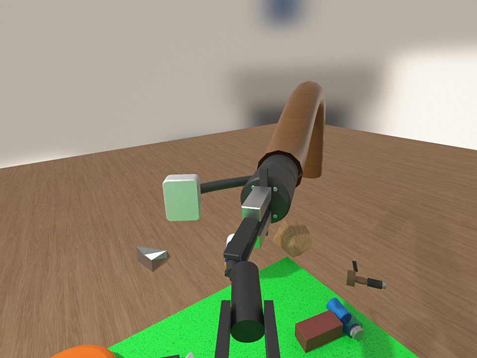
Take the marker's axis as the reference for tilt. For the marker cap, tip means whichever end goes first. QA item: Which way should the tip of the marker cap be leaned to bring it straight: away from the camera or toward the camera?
The tip should be leaned 5° away from the camera.
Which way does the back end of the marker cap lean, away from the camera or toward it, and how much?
Away from the camera, 5 degrees.
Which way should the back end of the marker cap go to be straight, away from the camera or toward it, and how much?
Toward the camera, 5 degrees.
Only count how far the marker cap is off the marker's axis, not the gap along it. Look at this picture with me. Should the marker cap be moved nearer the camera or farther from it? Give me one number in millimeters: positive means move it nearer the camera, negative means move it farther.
-30.4 mm
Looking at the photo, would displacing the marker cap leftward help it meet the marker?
Yes
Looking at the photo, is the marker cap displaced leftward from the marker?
No
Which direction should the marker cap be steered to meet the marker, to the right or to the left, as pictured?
It should be steered to the left.
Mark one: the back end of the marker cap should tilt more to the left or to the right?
left
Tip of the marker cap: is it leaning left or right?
Left.
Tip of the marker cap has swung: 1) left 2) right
1
